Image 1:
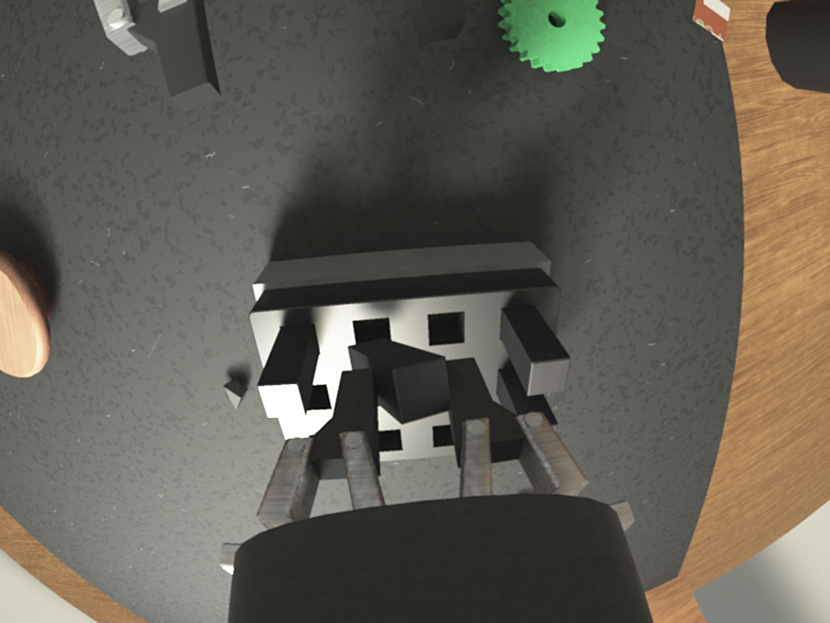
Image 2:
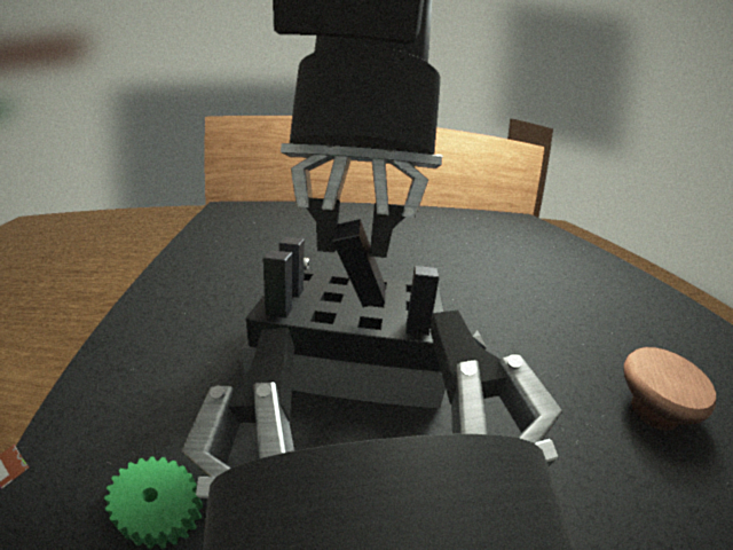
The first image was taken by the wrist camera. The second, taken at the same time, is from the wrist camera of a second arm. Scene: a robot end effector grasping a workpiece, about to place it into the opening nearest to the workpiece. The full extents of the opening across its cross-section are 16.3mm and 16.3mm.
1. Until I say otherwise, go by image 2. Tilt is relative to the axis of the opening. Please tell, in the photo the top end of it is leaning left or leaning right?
left
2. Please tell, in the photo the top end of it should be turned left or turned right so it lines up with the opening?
right
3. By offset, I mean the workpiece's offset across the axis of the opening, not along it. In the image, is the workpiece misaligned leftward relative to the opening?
No
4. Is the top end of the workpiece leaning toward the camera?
Yes
